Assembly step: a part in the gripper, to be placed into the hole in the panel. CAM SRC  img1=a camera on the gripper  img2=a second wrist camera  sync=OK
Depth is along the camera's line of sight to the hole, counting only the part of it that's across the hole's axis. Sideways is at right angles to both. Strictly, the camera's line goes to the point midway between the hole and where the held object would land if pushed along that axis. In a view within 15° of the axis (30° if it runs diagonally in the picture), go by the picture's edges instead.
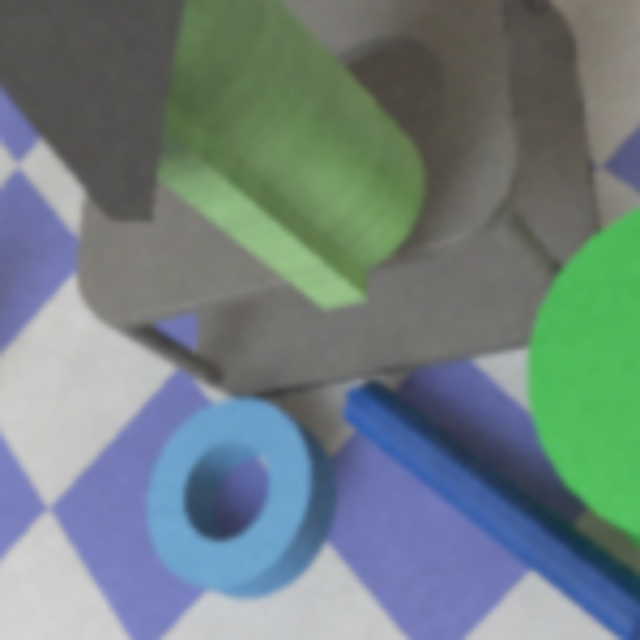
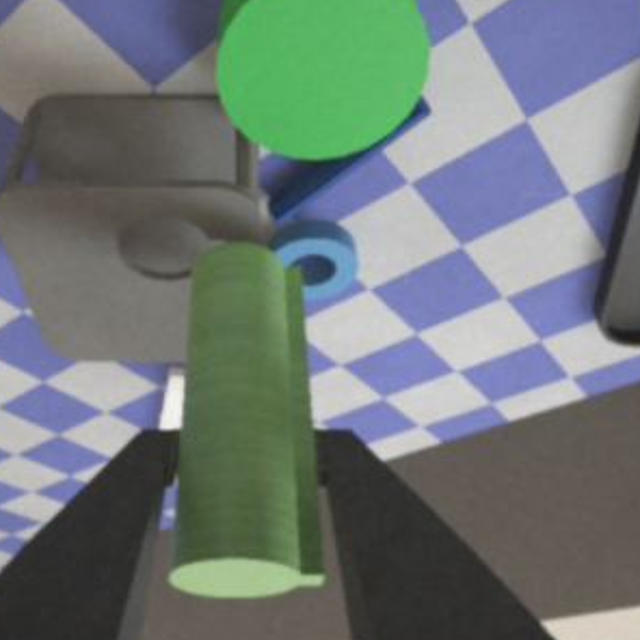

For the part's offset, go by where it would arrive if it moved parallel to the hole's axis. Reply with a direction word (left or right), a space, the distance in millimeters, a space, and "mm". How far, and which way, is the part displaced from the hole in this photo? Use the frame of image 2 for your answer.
right 23.6 mm

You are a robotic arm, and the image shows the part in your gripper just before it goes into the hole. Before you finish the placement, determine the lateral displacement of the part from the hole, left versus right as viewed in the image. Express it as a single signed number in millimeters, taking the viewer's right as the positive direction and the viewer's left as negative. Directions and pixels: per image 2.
+23.6 mm
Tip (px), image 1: [343, 199]
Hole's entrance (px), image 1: [368, 108]
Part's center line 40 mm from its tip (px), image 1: [214, 77]
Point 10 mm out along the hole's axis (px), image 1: [343, 80]
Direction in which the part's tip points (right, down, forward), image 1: [0.54, 0.43, 0.72]
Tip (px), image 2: [238, 274]
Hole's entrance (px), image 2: [164, 250]
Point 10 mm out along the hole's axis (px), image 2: [161, 273]
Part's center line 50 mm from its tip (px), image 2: [237, 420]
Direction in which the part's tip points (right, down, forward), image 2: [0.00, -0.76, 0.64]
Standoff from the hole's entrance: 9.9 mm
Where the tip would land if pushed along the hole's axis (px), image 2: [238, 251]
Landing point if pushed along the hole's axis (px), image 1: [370, 224]

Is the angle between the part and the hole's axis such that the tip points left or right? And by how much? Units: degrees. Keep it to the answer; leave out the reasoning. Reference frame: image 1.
0 degrees

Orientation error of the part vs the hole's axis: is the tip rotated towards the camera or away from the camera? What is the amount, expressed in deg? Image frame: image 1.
0 degrees
